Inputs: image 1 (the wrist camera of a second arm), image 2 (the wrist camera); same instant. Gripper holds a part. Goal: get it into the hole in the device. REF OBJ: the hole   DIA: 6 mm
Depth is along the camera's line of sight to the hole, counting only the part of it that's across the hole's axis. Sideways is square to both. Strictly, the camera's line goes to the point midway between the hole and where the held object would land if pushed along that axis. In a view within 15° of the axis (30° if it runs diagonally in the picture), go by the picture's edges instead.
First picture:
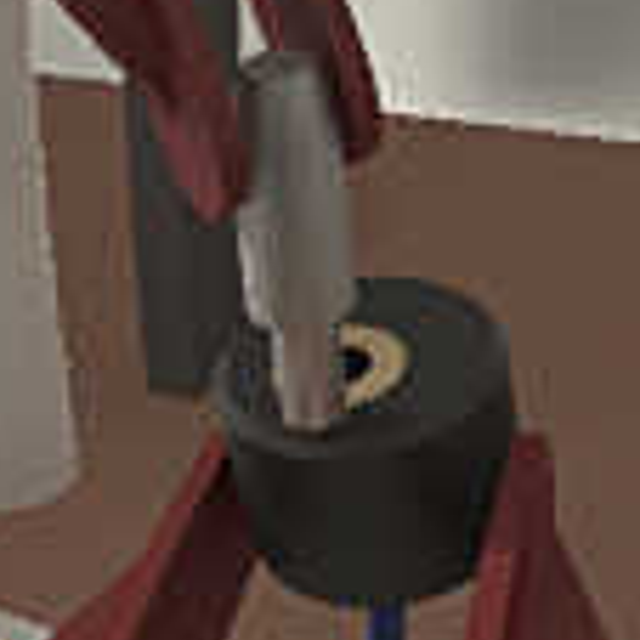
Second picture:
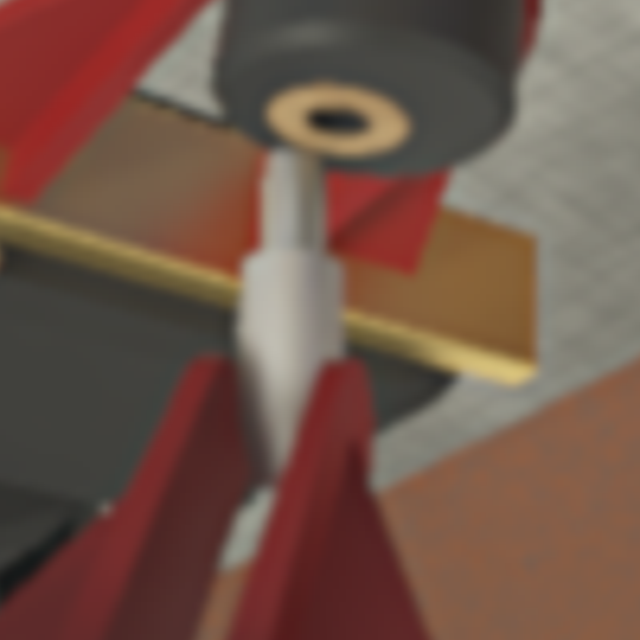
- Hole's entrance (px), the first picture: (339, 366)
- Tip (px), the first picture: (317, 418)
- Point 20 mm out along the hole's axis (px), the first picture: (299, 160)
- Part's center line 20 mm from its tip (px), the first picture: (290, 199)
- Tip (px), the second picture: (295, 154)
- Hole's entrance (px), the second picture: (338, 121)
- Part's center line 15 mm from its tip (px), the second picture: (291, 313)
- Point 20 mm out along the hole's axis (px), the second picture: (315, 343)
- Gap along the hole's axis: 0.03 cm
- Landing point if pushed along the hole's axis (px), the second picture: (296, 151)
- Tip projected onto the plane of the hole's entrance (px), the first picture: (318, 421)

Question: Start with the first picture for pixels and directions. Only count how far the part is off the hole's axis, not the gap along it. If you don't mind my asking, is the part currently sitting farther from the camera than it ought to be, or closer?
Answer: closer

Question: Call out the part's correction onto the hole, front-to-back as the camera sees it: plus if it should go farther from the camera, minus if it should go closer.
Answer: +7.1 mm

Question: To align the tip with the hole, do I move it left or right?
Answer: Right

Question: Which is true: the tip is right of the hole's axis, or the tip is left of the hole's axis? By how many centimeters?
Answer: 0.28 cm left

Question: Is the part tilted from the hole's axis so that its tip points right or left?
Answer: Left

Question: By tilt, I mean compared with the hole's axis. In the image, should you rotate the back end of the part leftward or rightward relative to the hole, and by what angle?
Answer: Leftward, 4°
